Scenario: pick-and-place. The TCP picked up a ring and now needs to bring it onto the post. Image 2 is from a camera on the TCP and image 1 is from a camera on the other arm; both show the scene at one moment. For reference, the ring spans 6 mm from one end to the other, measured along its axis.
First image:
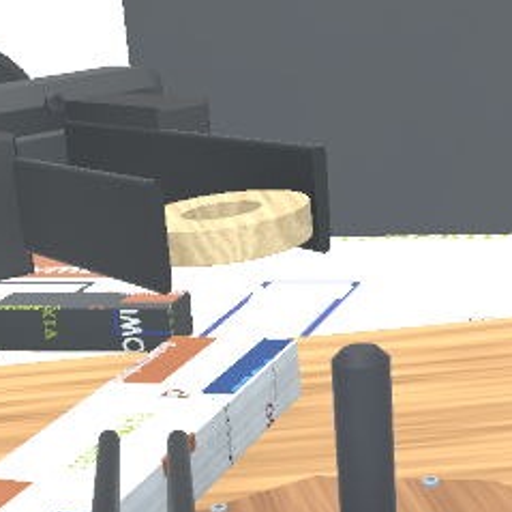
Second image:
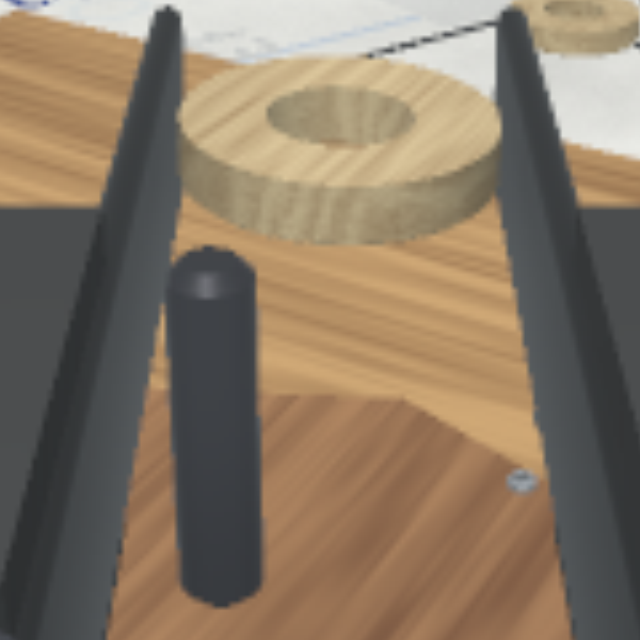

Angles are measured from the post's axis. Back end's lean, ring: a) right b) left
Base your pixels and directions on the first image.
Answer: b
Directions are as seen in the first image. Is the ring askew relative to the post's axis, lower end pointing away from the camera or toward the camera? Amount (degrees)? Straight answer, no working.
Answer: 0°
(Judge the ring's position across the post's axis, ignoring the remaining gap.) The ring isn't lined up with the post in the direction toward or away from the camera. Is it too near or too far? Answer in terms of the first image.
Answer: Too far
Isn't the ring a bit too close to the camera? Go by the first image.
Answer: No
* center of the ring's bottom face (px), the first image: (225, 244)
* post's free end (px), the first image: (360, 348)
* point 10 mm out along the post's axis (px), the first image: (357, 294)
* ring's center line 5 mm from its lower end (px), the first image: (222, 217)
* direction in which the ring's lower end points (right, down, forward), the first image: [0.15, 0.91, 0.38]
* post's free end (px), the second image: (208, 259)
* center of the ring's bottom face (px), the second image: (338, 172)
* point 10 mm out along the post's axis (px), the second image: (206, 180)
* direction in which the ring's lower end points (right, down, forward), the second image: [-0.03, 0.92, 0.38]
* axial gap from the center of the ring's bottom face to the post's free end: 19.8 mm
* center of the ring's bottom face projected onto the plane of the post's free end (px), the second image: (338, 343)
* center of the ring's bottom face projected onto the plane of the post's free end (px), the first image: (234, 347)
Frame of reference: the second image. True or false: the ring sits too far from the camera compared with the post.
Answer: False
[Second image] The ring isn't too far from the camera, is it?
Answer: No, it isn't.
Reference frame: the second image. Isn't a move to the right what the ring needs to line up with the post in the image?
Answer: No
